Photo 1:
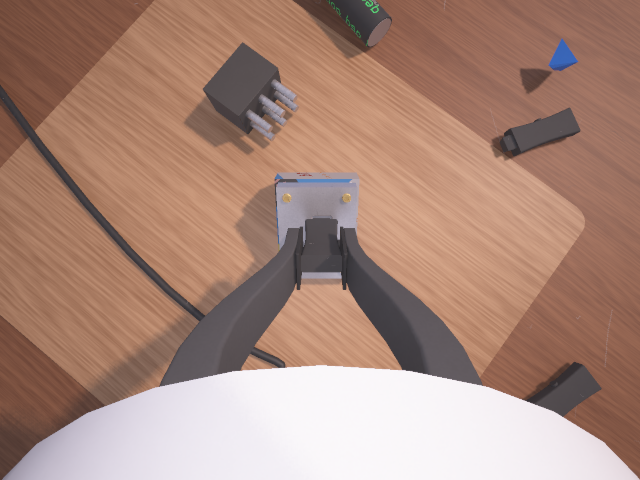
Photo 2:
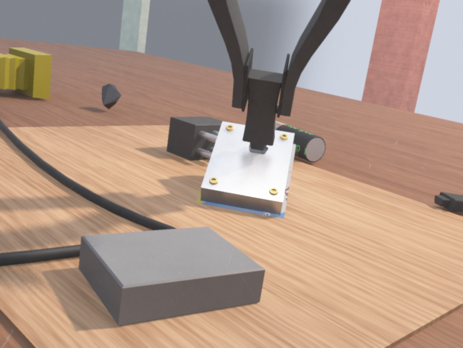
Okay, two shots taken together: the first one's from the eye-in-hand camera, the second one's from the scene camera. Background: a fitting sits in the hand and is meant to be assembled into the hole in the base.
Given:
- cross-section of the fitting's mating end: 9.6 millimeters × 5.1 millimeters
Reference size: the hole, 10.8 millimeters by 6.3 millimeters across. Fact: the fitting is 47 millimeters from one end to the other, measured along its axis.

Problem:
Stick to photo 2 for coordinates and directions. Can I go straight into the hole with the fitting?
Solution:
Yes. It's lined up and straight, so guide it straight in.
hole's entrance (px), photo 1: (322, 221)
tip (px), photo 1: (321, 222)
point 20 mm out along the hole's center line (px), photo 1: (322, 236)
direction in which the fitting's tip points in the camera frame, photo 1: [-0.01, -0.41, 0.91]
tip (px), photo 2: (257, 147)
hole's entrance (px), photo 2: (257, 149)
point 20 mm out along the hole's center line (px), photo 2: (261, 121)
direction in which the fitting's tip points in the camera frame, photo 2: [-0.05, 0.71, 0.70]
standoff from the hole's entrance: 1.5 mm
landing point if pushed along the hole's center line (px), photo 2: (257, 149)
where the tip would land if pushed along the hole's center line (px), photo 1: (321, 221)
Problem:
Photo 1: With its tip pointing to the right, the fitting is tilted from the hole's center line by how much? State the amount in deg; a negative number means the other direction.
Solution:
0
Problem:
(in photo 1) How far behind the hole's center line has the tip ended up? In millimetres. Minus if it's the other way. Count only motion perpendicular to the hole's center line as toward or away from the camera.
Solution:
-0.1
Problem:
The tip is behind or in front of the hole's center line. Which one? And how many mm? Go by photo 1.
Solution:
in front, 0.1 mm
